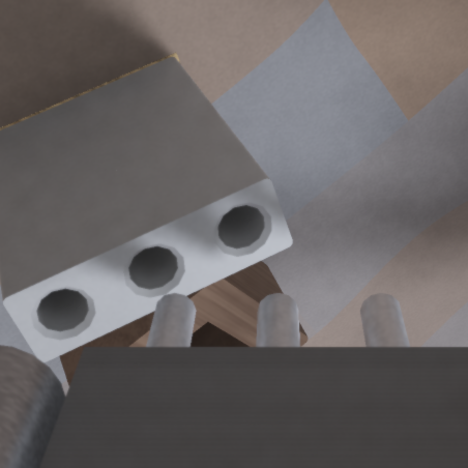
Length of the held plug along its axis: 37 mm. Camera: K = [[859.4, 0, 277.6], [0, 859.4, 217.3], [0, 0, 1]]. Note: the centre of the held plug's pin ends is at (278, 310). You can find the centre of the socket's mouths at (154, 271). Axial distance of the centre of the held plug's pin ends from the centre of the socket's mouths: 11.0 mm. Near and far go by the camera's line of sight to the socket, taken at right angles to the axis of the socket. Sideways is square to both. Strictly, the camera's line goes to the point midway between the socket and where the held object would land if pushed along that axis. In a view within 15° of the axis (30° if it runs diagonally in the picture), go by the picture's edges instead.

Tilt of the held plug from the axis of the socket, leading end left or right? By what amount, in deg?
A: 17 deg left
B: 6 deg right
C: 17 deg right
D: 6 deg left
C
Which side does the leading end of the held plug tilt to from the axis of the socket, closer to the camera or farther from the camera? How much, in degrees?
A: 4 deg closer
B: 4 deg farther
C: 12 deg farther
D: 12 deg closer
C
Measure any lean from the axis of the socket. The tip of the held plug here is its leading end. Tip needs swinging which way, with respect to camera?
Toward the camera.
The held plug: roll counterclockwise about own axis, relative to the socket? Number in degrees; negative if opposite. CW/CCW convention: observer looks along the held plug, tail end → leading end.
-18
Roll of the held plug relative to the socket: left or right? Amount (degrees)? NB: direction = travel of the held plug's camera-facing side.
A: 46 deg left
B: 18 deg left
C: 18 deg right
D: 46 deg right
C
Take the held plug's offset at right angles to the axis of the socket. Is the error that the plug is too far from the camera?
Yes
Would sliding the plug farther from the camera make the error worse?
Yes
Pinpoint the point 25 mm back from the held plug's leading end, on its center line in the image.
(278, 452)
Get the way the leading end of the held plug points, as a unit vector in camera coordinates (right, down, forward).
[0.00, -0.42, 0.91]
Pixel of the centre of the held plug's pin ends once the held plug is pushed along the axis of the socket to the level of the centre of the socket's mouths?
(248, 263)
